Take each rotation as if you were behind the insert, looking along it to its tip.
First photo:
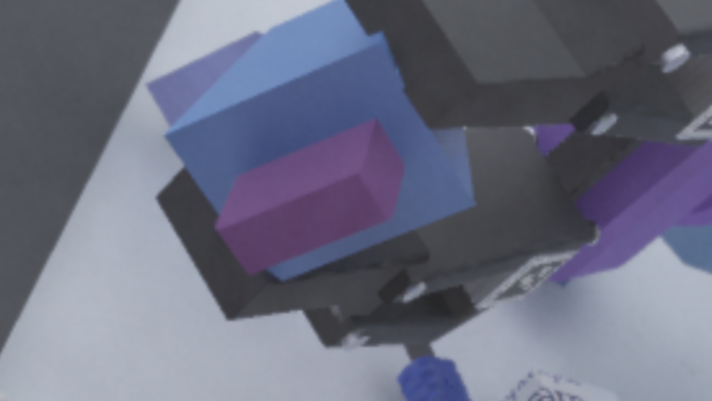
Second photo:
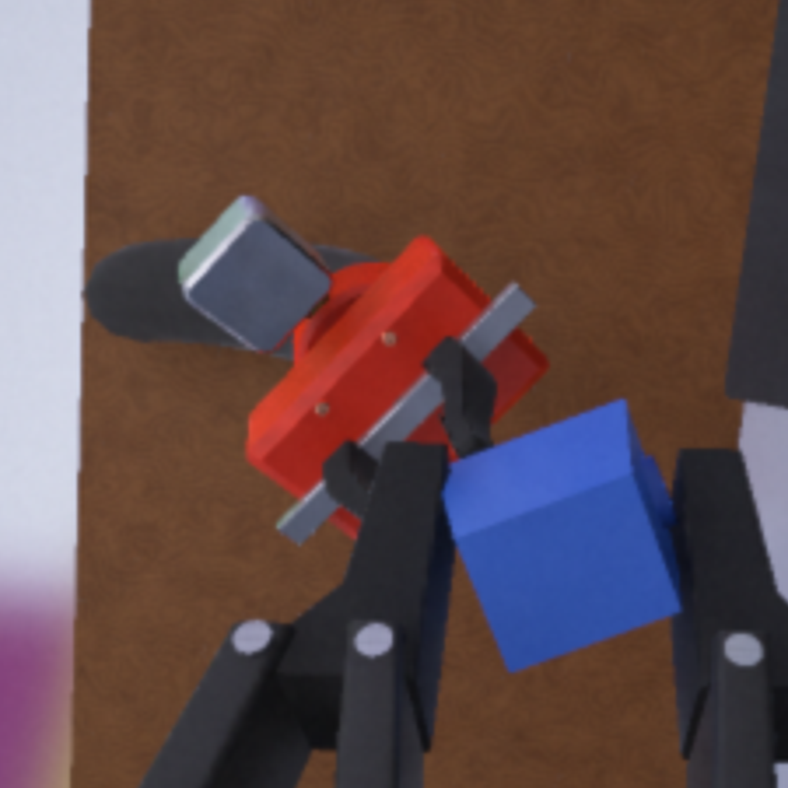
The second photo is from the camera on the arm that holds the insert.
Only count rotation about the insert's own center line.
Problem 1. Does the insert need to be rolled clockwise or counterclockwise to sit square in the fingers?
clockwise
